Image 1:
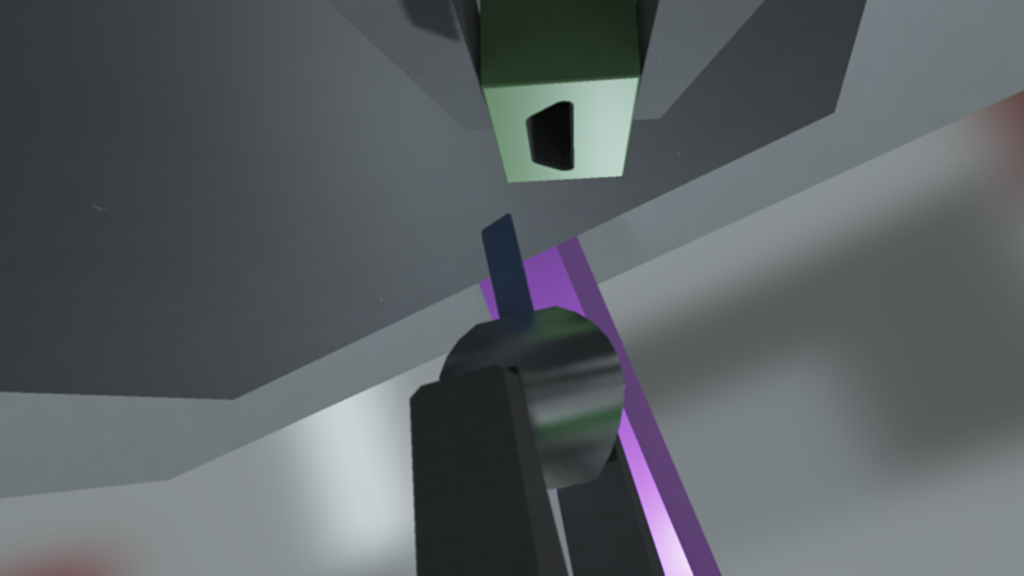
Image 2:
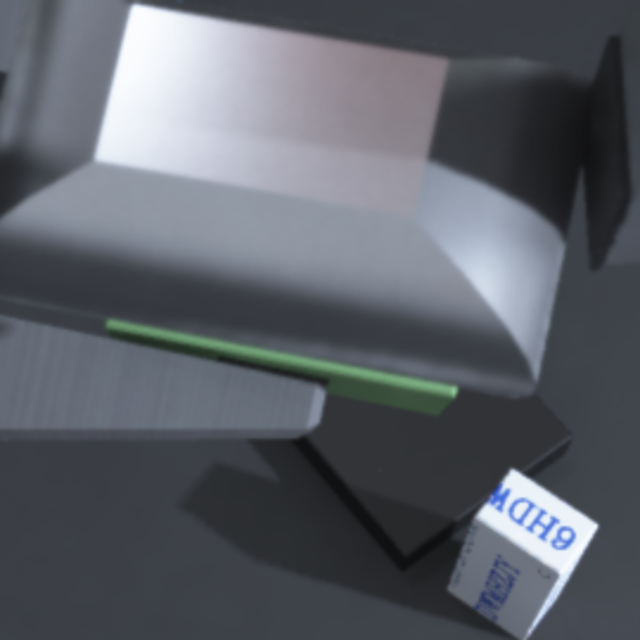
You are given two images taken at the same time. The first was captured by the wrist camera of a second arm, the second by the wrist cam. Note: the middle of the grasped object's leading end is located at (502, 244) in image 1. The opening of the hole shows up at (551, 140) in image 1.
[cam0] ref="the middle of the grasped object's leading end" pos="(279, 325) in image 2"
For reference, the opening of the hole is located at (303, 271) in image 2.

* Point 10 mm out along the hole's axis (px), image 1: (553, 182)
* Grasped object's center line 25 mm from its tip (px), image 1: (526, 353)
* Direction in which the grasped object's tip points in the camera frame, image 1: [-0.21, -0.93, 0.30]
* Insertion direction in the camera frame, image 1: [-0.02, -0.97, 0.23]
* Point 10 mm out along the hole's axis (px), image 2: (304, 255)
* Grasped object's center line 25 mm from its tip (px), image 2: (276, 238)
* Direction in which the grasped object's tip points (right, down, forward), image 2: [0.08, 0.15, 0.99]
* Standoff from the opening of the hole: 24.1 mm
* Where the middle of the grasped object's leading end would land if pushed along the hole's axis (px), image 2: (278, 354)
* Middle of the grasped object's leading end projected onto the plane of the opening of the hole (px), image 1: (499, 142)

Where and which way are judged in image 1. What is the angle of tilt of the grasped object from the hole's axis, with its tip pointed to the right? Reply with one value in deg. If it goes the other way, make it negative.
-11

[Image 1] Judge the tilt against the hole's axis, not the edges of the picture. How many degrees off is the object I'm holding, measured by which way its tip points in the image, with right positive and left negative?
-11°

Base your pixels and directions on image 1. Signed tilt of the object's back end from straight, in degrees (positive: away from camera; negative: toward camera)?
-4°

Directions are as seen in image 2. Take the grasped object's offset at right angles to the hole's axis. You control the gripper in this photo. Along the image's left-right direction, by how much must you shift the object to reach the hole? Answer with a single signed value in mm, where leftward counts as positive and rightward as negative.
-3.3 mm

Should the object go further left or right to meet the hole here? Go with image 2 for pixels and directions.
right

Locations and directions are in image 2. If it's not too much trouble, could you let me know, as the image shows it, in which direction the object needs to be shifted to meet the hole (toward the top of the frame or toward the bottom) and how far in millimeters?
Toward the top of the frame, 11.2 mm

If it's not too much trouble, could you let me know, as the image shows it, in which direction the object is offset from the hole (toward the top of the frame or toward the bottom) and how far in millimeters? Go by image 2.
Toward the bottom of the frame, 11.2 mm
